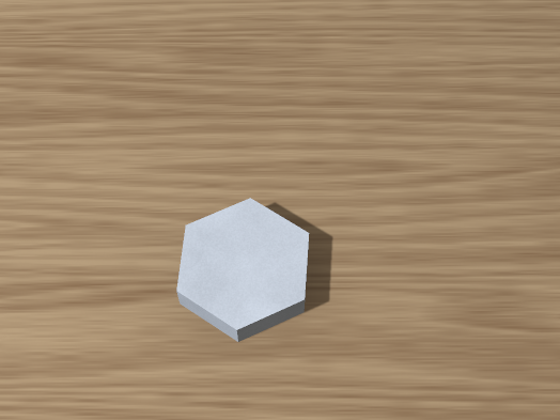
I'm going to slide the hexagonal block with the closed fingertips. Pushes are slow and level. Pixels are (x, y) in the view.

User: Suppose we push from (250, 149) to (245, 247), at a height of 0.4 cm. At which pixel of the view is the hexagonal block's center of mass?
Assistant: (244, 268)

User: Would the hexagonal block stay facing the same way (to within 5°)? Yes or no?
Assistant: Yes
